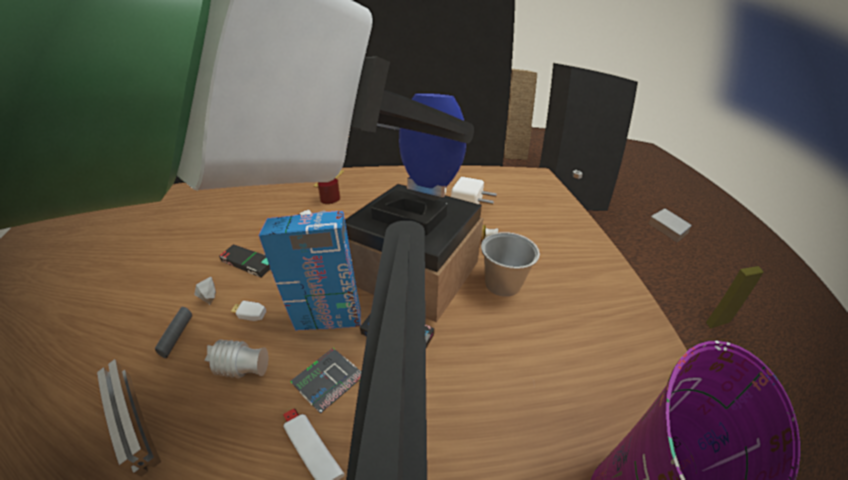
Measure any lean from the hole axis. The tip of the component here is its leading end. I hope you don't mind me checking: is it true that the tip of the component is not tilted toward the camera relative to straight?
No
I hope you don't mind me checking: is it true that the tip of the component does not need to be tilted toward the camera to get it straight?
Yes
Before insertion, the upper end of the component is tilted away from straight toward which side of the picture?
Right
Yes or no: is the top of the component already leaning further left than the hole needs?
no
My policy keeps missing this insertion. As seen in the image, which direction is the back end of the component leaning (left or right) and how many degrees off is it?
Right, 2 degrees
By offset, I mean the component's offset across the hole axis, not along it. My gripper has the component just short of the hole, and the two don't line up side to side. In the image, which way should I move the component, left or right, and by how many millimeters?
Left, 13.0 mm
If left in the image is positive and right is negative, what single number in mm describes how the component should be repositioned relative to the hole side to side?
+13.0 mm
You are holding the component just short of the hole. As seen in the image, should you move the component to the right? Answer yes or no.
No
